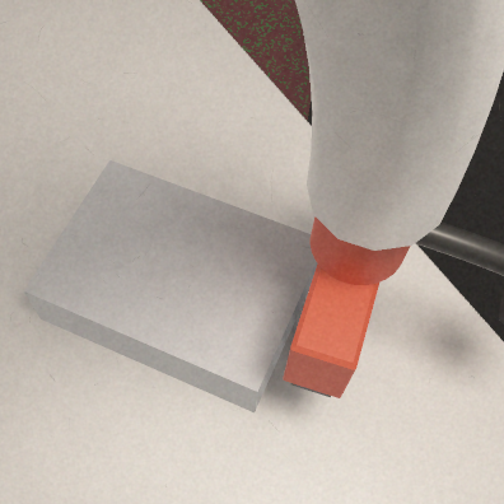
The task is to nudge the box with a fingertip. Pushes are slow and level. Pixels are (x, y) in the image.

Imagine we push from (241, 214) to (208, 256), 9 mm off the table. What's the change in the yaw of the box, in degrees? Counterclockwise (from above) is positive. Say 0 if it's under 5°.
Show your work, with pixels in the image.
In the image, it goes mostly down.
The center of mass is at (178, 280). Projected to the push's height, it's at (180, 289).
The push's line passes through the center of mass.
Pushing down, through the center of mass, slides it with almost no turn.
Answer: 0
